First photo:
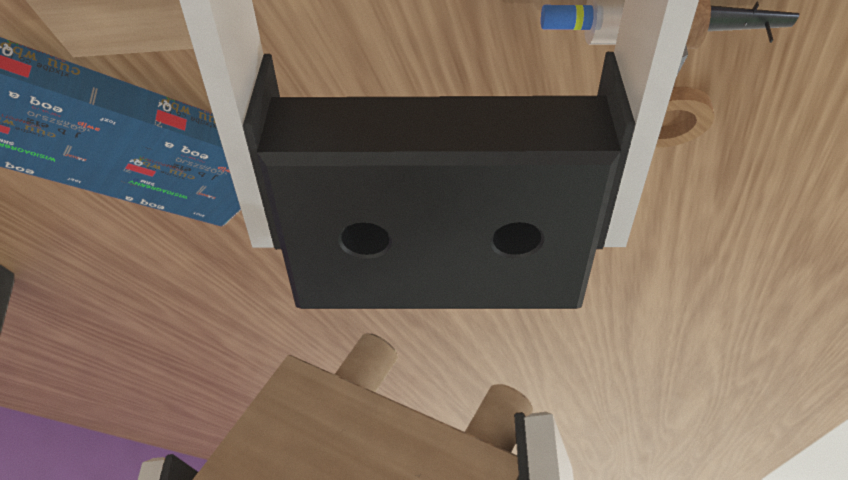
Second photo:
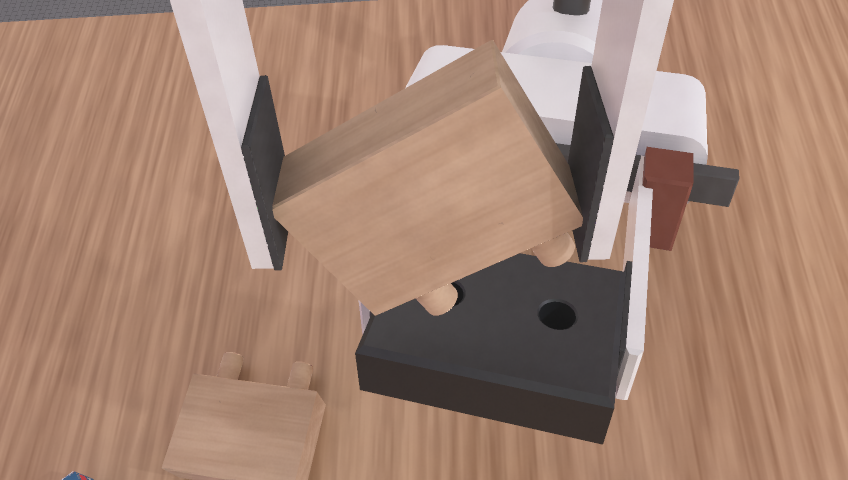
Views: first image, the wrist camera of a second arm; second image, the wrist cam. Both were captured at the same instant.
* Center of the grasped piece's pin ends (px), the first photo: (443, 369)
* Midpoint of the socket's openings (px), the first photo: (441, 241)
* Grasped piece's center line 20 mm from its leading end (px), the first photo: (383, 464)
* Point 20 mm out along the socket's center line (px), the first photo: (441, 328)
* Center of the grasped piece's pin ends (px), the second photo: (499, 278)
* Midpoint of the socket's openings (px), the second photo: (500, 303)
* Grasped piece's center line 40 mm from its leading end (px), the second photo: (399, 154)
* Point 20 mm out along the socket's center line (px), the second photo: (506, 246)
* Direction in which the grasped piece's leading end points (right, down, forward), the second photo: [0.53, 0.62, 0.58]
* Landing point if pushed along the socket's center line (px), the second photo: (493, 337)
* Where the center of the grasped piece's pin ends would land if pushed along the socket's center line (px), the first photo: (442, 279)
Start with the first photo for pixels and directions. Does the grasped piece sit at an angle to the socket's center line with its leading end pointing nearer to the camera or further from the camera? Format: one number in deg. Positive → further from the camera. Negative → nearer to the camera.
-8
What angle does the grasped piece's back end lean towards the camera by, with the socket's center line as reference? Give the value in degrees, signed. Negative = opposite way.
-8
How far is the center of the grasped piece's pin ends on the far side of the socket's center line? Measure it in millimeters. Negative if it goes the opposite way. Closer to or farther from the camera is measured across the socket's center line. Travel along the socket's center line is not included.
11.4
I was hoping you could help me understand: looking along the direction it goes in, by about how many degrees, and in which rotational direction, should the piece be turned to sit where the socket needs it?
16° clockwise
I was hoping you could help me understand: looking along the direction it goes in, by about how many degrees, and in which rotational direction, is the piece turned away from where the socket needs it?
16° counterclockwise
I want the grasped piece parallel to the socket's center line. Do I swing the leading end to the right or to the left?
Left
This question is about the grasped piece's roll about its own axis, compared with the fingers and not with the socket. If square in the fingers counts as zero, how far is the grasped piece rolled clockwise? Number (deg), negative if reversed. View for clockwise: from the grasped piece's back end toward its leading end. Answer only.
0
